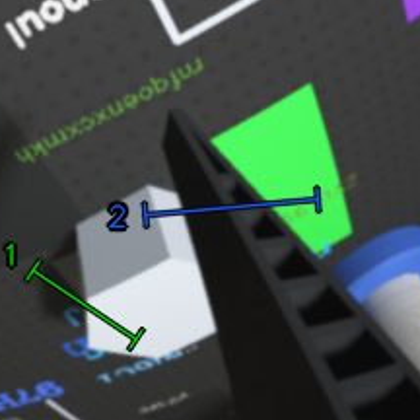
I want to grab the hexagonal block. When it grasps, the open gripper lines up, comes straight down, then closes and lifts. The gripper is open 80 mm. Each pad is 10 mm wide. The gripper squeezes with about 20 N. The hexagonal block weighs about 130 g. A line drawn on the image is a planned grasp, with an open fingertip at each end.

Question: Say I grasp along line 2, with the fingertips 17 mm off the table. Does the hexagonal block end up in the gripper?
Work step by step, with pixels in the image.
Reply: Open fingertips: (145, 215) and (317, 199)
Way in: a finger hits the hexagonal block at (155, 267).
Answer: No.
